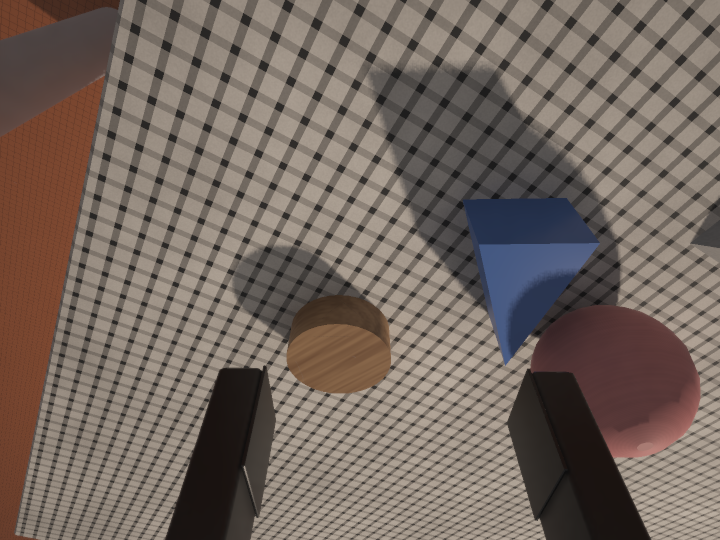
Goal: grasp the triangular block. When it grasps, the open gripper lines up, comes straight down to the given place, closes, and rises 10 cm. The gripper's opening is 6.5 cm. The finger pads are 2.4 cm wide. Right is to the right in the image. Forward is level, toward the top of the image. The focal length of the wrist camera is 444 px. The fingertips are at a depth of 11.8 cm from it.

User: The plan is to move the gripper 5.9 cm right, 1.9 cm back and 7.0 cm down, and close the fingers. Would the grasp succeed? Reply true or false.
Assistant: true

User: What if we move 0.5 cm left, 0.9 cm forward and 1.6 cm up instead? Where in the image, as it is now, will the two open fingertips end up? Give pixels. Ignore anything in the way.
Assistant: [232, 428] and [519, 432]

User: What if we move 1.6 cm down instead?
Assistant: [280, 347] and [500, 350]

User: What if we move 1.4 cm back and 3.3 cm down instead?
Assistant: [292, 340] and [481, 342]

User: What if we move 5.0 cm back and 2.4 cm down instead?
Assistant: [298, 423] and [470, 425]
